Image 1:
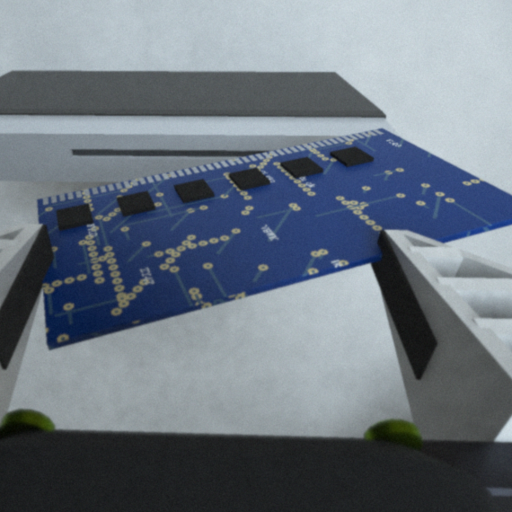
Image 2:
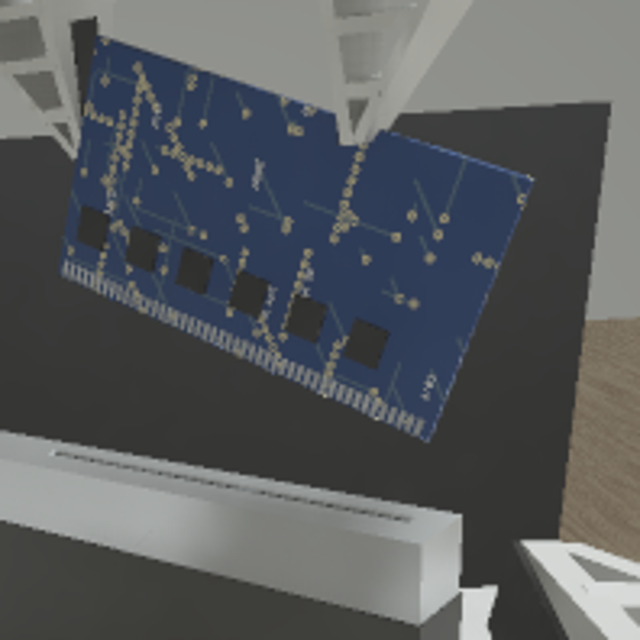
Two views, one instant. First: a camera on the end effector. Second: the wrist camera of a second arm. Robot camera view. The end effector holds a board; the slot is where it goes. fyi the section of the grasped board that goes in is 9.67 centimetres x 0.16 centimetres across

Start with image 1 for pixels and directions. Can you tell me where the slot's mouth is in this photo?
[220, 154]

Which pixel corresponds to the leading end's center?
[223, 163]

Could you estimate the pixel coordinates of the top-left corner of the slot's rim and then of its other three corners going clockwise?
[78, 150], [364, 152], [363, 158], [79, 156]

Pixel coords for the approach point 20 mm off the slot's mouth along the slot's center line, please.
[221, 182]

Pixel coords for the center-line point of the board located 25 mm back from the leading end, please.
[261, 205]

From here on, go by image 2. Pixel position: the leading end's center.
[229, 350]

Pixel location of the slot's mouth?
[210, 481]

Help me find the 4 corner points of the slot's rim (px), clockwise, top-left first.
[57, 453], [62, 451], [402, 515], [397, 518]

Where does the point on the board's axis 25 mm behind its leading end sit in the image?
[258, 240]

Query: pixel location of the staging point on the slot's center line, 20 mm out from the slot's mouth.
[205, 394]

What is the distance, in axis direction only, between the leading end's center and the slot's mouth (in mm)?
27.4 mm

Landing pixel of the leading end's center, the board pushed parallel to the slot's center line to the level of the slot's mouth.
[233, 468]

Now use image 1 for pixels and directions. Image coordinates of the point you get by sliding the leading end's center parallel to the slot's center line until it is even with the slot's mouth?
[221, 126]

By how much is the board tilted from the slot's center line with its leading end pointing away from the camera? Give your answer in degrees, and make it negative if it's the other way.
0.5

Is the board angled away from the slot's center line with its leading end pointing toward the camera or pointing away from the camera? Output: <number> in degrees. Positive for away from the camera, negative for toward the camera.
0.5

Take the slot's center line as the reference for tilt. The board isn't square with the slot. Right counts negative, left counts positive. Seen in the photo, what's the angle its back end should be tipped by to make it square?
18.8°

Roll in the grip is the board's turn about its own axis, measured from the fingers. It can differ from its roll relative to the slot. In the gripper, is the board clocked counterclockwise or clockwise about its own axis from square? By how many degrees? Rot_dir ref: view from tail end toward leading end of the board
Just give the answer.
Counterclockwise, 4.8°

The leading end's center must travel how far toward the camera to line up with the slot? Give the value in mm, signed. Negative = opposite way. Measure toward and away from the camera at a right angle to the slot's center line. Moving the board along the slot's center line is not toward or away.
-9.3

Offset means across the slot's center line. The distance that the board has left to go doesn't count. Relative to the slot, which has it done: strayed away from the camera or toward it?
toward
